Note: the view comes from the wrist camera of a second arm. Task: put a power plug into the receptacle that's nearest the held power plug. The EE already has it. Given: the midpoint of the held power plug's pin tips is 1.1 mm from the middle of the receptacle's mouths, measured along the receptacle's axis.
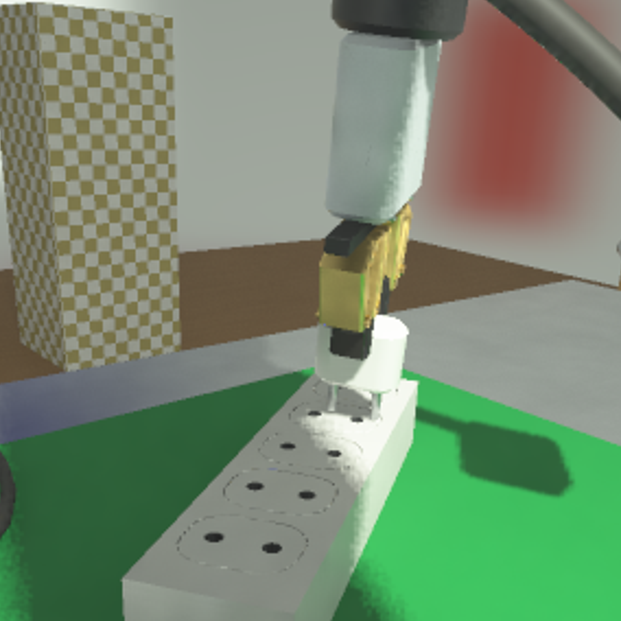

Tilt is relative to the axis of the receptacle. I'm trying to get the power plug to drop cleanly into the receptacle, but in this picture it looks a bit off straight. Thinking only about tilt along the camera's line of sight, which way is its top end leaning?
Toward the camera

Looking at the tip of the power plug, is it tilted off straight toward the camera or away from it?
Away

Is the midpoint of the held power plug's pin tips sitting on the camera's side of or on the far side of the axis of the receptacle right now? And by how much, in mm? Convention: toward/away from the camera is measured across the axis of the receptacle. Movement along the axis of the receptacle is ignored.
Hard to tell from this view: somewhere between 5.0 mm to the camera's side and 6.0 mm to the far side. A closer look or another angle would help.
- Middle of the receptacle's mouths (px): [335, 416]
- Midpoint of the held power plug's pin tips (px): [352, 414]
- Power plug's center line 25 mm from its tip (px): [358, 361]
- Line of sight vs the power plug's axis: 62 degrees
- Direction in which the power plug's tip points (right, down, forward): [-0.10, 0.86, 0.50]
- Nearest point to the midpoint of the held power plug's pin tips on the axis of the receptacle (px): [335, 414]
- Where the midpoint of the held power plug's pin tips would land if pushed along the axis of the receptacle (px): [352, 416]
